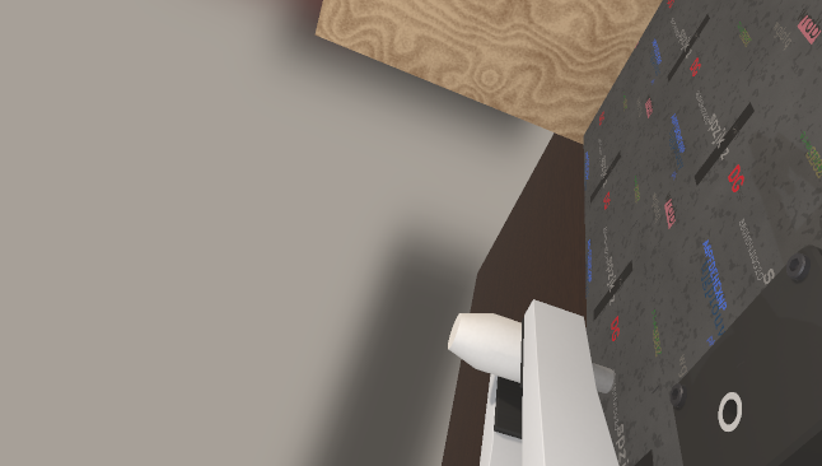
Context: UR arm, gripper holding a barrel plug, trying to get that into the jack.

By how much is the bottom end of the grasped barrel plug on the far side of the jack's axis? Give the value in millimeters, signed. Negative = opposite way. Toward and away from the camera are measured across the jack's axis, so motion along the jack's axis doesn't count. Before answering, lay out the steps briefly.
Tip at (611, 382), jack at (730, 411)
Gap along the axis ≈ 32.6 mm
Pushed straight in, it lands at (733, 422)
Its miss has a component of 5.7 px toward the camera
Scale that way ≈ 2.55 px/mm
Offset = 5.7 / 2.55 = 2.2 mm
So: -2.2
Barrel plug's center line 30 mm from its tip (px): (488, 342)
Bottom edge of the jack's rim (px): (727, 424)
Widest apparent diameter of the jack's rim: 26 px
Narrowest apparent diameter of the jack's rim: 15 px
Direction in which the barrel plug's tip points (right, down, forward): [0.91, 0.36, 0.19]
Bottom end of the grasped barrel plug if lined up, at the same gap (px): (609, 372)
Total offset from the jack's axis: 3.0 mm
